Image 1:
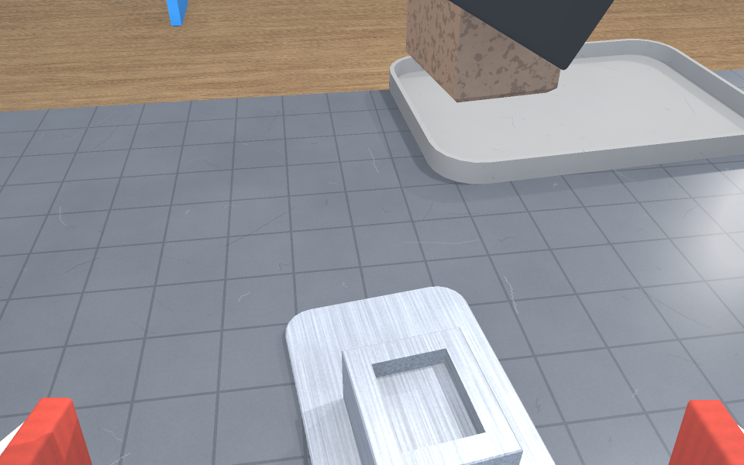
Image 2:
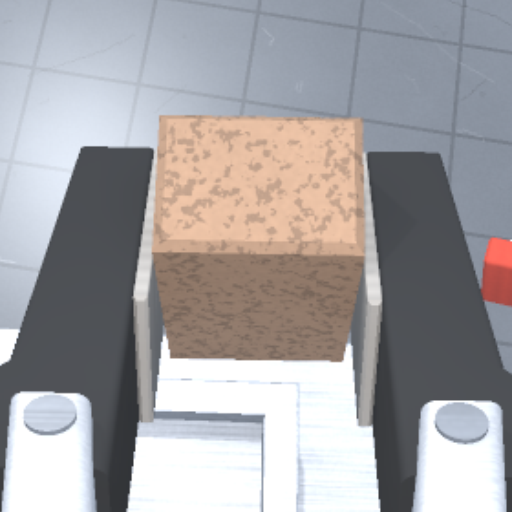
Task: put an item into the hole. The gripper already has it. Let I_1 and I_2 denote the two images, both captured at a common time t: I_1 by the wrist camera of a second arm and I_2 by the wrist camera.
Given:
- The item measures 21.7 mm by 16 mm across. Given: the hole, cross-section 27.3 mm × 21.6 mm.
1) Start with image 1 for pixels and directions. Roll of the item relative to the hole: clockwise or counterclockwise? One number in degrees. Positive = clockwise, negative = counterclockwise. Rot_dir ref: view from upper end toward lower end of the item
0
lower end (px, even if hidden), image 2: [257, 303]
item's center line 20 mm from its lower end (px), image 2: [258, 240]
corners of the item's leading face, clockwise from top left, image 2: [183, 252], [333, 254], [334, 356], [178, 353]
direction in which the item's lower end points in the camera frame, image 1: [0.00, 0.82, 0.57]
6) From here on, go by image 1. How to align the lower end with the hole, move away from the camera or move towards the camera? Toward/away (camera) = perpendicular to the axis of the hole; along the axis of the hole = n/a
away
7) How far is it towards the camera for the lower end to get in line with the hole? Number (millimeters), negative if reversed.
-4.8
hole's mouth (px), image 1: [425, 396]
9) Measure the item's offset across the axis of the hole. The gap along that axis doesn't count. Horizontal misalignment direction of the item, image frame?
right
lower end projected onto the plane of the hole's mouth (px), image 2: [221, 466]
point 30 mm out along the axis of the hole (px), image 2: [198, 425]
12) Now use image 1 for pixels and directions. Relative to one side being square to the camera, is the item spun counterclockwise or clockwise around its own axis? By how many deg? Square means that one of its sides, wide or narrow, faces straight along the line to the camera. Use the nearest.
25 degrees counterclockwise
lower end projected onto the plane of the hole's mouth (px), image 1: [433, 413]
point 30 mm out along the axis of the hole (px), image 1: [434, 316]
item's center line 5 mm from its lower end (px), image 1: [478, 42]
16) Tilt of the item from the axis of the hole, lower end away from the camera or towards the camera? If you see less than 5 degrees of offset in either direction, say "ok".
ok
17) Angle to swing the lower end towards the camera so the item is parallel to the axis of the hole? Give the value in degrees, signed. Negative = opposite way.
-4
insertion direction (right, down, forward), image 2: [-0.07, 0.41, 0.91]
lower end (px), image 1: [475, 74]
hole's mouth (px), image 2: [192, 466]
